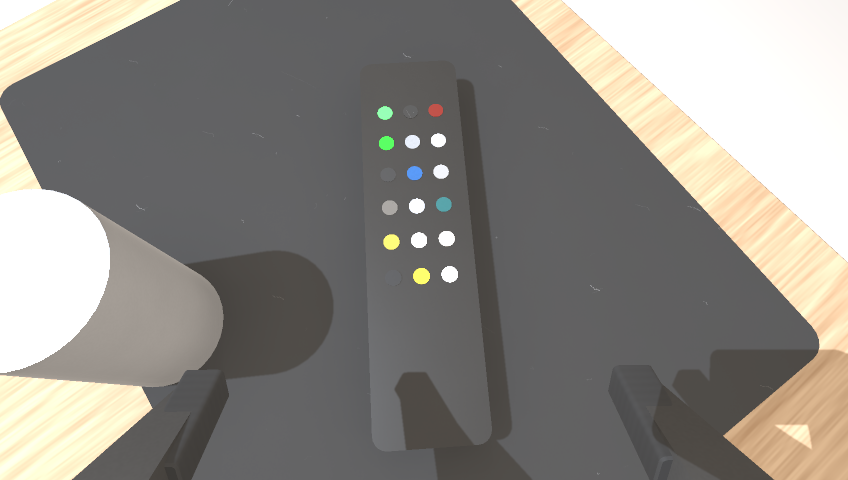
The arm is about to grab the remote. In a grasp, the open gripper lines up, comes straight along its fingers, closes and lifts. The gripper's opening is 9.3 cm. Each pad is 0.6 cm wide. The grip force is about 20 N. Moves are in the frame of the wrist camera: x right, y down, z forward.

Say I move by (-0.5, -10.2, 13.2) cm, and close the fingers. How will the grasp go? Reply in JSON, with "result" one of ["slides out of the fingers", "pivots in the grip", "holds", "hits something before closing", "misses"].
{"result": "holds"}
